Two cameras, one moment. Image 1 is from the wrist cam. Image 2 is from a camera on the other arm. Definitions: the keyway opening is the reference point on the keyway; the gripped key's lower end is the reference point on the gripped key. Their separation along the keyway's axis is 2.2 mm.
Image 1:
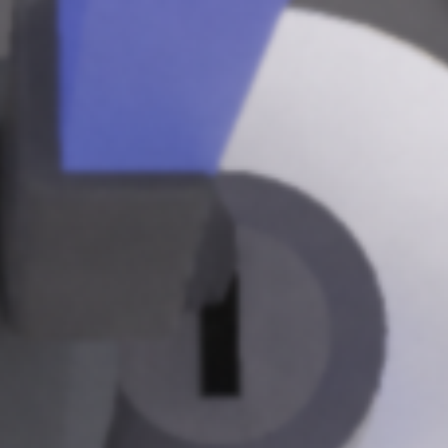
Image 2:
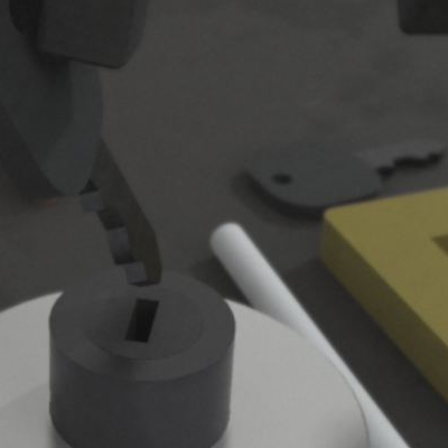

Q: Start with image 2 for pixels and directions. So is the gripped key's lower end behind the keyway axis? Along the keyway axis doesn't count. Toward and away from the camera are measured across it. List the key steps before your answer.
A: Leading end at [151, 277], keyway at [142, 320]
Gap along the axis ≈ 2.2 mm
Pushed straight in, it lands at [151, 294]
Its miss has a component of 26.7 px away from the viewer
Scale that way ≈ 5.28 px/mm
Offset = 26.7 / 5.28 = 5.1 mm
So: yes
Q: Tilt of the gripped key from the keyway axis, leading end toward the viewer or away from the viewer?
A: away
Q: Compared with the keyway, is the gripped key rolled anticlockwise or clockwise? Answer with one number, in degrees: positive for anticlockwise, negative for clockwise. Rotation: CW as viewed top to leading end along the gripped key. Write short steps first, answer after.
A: Across its leading end, its midline runs from [142, 279] to [161, 276]
Matched to the keyway, that would run from [142, 279] to [161, 276]
So it's rolled about 0°
So: 0
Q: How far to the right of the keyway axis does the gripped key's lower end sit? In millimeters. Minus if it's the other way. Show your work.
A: Leading end at [151, 277], keyway at [142, 320]
Gap along the axis ≈ 2.2 mm
Pushed straight in, it lands at [151, 294]
Its miss has a component of 8.1 px to the right
Scale that way ≈ 8.9 px/mm
Offset = 8.1 / 8.9 = 0.9 mm
So: 0.9
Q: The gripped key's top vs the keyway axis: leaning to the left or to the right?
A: left
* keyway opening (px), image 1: [219, 334]
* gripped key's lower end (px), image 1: [218, 244]
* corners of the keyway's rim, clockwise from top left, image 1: [196, 271], [238, 270], [241, 397], [199, 398]
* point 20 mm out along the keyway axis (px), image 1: [213, 273]
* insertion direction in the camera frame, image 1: [0.12, 0.12, 0.99]
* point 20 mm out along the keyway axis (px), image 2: [147, 162]
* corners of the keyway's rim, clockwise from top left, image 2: [137, 298], [159, 301], [147, 343], [123, 340]
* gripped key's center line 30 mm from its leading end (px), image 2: [37, 78]
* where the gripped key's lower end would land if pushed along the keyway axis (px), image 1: [219, 252]
